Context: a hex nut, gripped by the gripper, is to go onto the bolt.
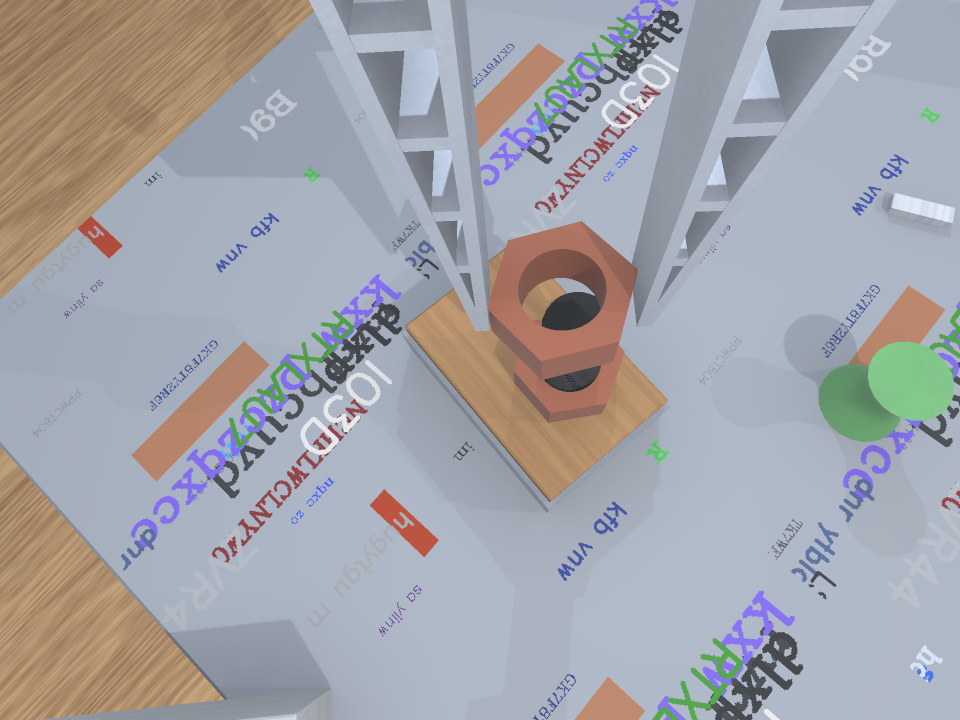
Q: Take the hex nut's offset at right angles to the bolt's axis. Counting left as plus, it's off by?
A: 5 mm

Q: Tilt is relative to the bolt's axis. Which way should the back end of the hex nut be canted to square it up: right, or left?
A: It should be canted right.
